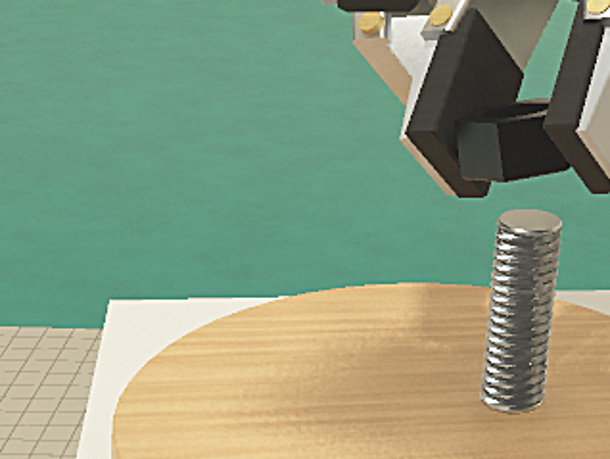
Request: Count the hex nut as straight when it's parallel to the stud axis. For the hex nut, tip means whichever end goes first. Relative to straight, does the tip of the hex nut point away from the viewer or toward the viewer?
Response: toward

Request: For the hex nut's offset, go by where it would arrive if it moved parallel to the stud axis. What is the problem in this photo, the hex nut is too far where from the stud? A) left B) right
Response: A

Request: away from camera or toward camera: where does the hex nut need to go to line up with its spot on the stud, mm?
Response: away from camera, 4 mm

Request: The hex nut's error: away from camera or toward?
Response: Toward the camera.

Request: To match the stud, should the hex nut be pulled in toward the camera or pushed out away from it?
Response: Pushed out

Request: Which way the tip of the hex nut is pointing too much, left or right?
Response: It points too much to the right.

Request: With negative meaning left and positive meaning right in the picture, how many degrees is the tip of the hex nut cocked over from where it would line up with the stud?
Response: 12.4°
